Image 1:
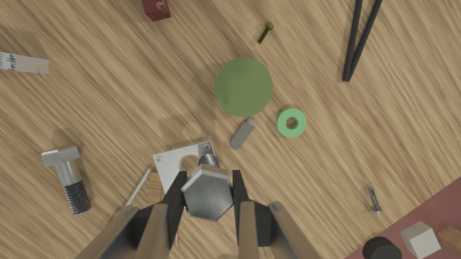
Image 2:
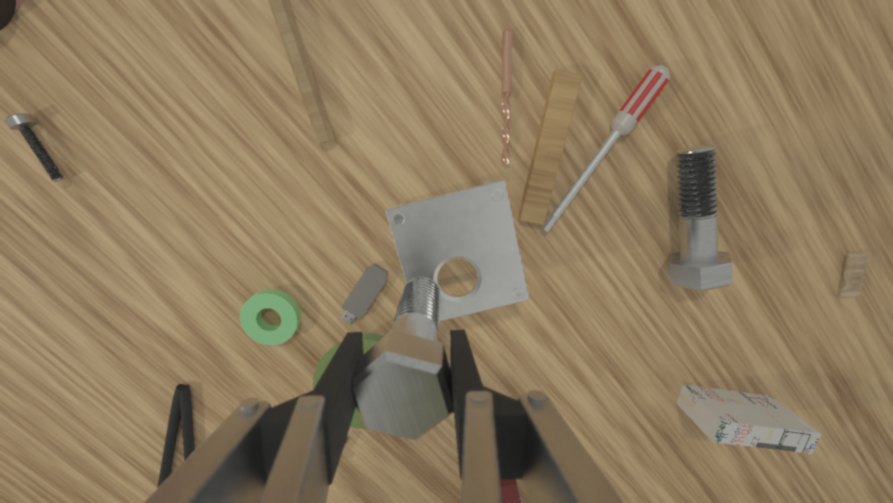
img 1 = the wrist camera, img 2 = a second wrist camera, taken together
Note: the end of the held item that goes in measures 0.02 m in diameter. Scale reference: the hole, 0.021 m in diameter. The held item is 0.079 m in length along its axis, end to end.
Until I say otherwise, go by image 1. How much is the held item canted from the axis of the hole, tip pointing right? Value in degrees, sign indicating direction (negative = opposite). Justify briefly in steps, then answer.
Tip at (208,163)
50 mm back along its center line: (208,180)
If it were straight, that would be at (204,186)
The difference has a component of 2.6 px right
At about 1.33 px/mm, that's 2.6 / 1.33 = 2.0 mm
Its tail end leans asin(2.0 / 50) = 2° that way, so its tip points left
So: -2
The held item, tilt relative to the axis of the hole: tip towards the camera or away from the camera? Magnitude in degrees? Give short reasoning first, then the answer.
Tip at (208,163)
50 mm back along its center line: (208,180)
If it were straight, that would be at (204,186)
The difference has a component of 6.0 px towards the camera
At about 1.25 px/mm, that's 6.0 / 1.25 = 4.8 mm
Its tail end leans asin(4.8 / 50) = 6° that way, so its tip points away from the camera
So: 6° away
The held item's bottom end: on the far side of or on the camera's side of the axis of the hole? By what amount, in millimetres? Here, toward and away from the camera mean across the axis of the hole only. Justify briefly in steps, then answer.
Image 1: tip at (208,163), hole at (190,166)
Image 2: tip at (421,294), hole at (457,279)
Let g be the gap along the axis, d the offset away from image 1's camera, and s the offset to the right in image 1
s ≈ 15.9 mm
In image 1 it looks -8.5 mm out along the axis: 0.37 g + 0.92 d - 0.09 s = -8.5
In image 2 it looks 3.8 mm out along the axis: 0.33 g - 0.83 d - 0.45 s = 3.8
Solving: g = 6.9 mm, d = -10.5 mm
So: 10.5 mm to the camera's side
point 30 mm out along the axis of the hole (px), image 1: (185,178)
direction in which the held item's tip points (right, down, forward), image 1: [-0.10, -0.11, 0.99]
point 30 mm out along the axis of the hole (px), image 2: (461,301)
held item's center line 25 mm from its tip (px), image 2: (417,318)
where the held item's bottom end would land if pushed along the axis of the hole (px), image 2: (422,289)
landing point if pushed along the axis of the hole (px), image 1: (208,161)
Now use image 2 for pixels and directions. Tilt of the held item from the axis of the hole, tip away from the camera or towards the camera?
towards
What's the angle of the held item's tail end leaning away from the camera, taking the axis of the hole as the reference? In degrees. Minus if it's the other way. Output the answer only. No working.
4
